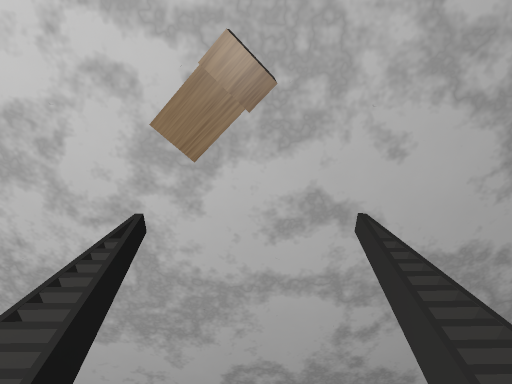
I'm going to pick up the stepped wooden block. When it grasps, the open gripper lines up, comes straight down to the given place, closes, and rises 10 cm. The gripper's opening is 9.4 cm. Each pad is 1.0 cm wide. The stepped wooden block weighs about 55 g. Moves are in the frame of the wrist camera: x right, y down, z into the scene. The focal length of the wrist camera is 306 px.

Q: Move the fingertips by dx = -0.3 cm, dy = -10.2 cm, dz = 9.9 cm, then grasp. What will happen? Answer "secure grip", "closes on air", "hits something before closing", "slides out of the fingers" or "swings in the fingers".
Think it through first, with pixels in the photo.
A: Open fingertips: [188, 76] and [310, 77]
Their height above the table: 2.4 cm
Way in: clear.
The fingers overlap it by 1.4 cm from their tips.
Width at the pads: 4.8 cm
Once gripped, the pads press on it about 10° from head-on.
Weight: about 55 g
Center of mass: [223, 87], 2.1 cm horizontally from the middle of where it's gripped
The pads can hold that.
Answer: secure grip
